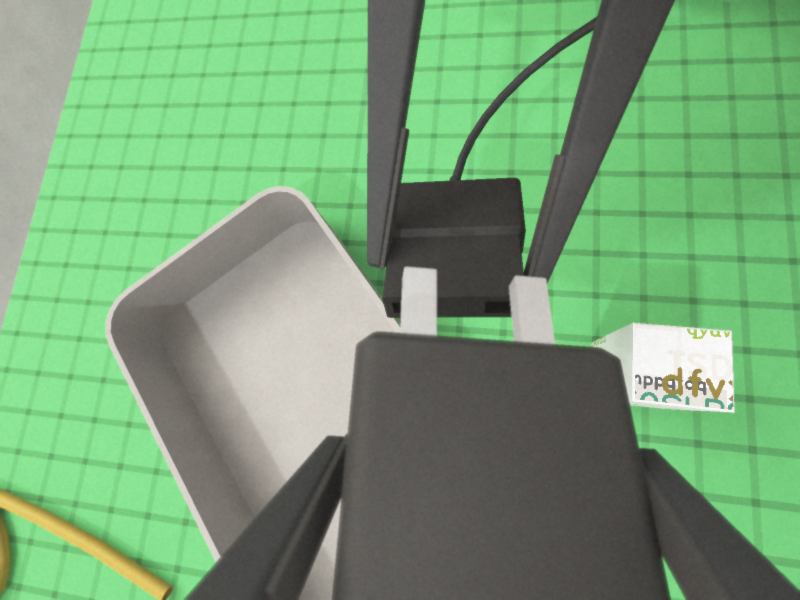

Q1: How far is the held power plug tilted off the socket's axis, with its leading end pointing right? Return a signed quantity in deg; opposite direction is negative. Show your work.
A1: Leading end at (473,276)
50 mm back along its center line: (486,563)
If it were straight, that would be at (477,561)
The difference has a component of 10.5 px right
At about 7.14 px/mm, that's 10.5 / 7.14 = 1.5 mm
Its rear end leans asin(1.5 / 50) = 2° that way, so its leading end points left
Answer: -2

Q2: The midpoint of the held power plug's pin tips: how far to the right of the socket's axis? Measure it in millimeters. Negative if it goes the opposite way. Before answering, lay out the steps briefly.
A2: Leading end at (473,276), socket at (452,307)
Gap along the axis ≈ 3.8 mm
Pushed straight in, it lands at (473,261)
Its miss has a component of 20.2 px right
Scale that way ≈ 4.54 px/mm
Offset = 20.2 / 4.54 = 4.4 mm
Answer: 4.4

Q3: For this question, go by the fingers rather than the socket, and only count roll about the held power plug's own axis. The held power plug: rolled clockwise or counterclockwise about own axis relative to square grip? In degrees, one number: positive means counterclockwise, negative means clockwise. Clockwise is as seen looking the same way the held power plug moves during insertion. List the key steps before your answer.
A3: Across its leading end, its midline runs from (403,270) to (542,281)
Square in the fingers, that would run from (404,278) to (546,273)
So it's rolled about 13° clockwise
Answer: -13

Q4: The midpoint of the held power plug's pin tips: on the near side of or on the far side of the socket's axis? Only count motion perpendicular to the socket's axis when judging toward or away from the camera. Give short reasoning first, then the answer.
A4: Leading end at (473,276), socket at (452,307)
Gap along the axis ≈ 3.8 mm
Pushed straight in, it lands at (473,261)
Its miss has a component of 45.5 px to the near side
Scale that way ≈ 2.7 px/mm
Offset = 45.5 / 2.7 = 16.9 mm
Answer: Near side

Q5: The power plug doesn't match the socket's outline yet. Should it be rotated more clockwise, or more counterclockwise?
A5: It should be rotated more counterclockwise.

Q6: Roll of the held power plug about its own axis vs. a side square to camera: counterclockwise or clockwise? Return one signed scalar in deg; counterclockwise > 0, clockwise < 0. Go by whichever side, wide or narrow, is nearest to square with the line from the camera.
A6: -15

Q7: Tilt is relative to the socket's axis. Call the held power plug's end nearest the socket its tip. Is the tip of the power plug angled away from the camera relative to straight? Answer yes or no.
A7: no

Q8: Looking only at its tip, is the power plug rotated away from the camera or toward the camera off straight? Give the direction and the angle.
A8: Toward the camera, 6°
